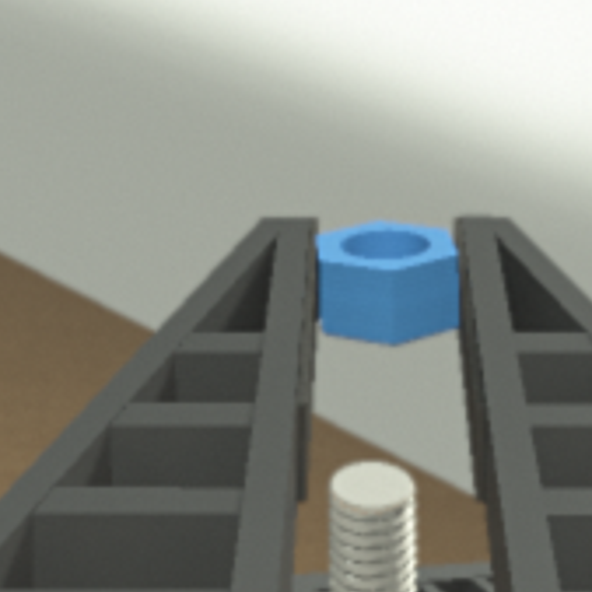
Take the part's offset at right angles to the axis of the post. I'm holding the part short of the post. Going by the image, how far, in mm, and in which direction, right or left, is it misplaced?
1.2 mm, right

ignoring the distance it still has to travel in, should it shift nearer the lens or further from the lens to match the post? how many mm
nearer the lens, 3.0 mm

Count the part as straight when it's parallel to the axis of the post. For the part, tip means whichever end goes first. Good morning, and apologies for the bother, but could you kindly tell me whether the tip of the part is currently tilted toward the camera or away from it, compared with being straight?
Toward
